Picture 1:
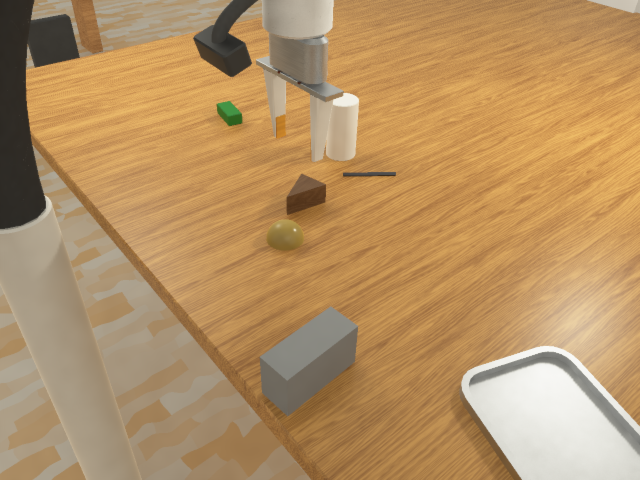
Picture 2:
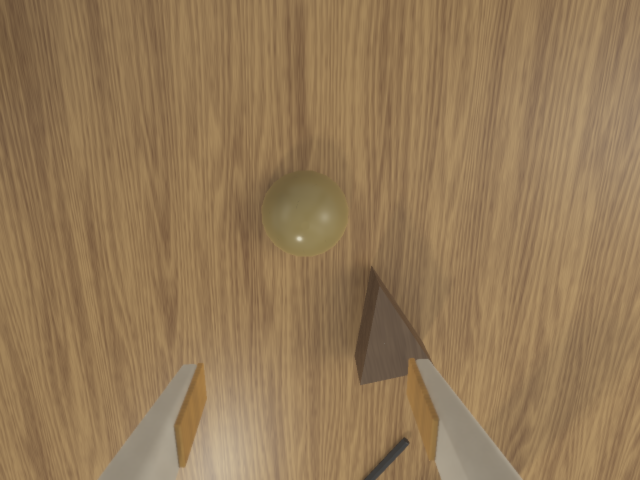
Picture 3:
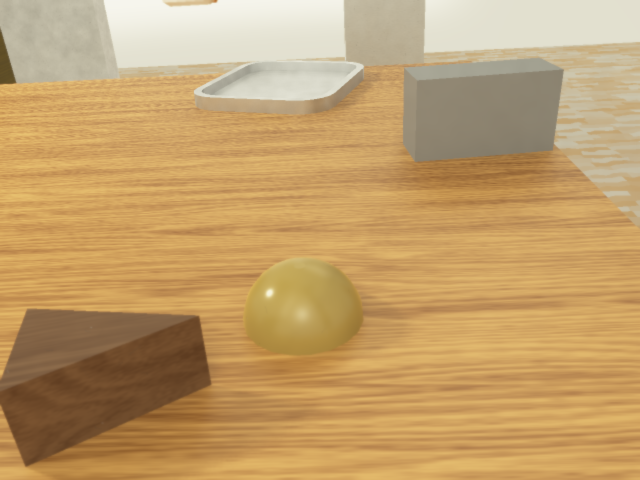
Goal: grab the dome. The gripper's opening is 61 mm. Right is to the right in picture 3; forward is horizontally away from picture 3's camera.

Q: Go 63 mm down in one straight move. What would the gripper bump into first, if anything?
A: Nothing
